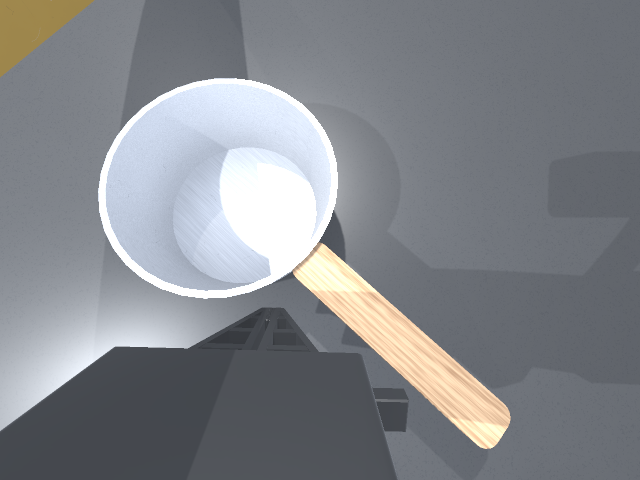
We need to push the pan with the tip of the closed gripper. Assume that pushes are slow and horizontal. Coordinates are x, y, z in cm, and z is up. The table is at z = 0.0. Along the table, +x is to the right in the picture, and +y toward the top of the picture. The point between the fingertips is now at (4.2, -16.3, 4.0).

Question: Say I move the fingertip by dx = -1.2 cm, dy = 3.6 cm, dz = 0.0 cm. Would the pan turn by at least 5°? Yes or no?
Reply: No

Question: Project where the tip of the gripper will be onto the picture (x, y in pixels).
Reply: (254, 254)
